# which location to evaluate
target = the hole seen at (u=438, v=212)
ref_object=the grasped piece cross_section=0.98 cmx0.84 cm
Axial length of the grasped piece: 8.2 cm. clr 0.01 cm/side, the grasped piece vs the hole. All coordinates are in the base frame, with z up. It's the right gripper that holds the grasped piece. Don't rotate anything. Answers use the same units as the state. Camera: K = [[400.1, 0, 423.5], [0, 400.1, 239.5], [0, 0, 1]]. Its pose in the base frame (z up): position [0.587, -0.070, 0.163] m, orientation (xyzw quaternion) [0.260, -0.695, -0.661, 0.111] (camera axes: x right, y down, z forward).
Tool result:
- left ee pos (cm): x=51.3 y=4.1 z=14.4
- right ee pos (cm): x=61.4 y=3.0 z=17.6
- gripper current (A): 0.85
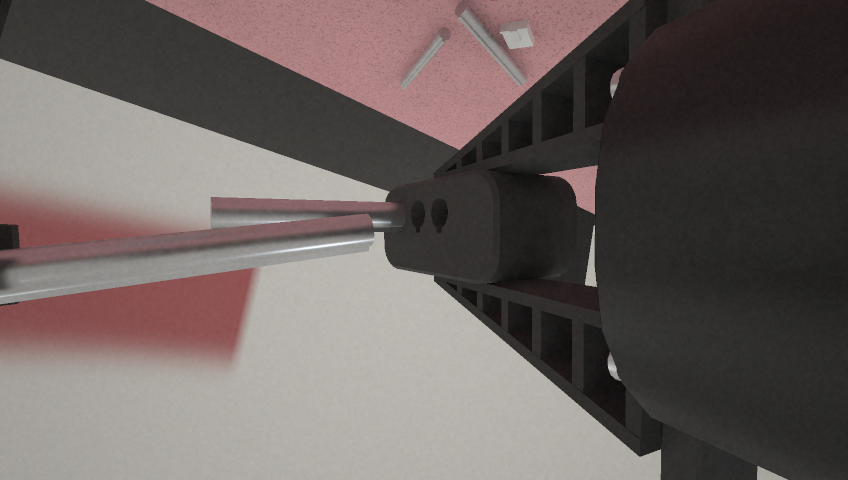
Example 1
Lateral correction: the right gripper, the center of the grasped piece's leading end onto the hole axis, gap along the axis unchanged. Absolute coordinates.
x=61.5 y=2.9 z=17.1
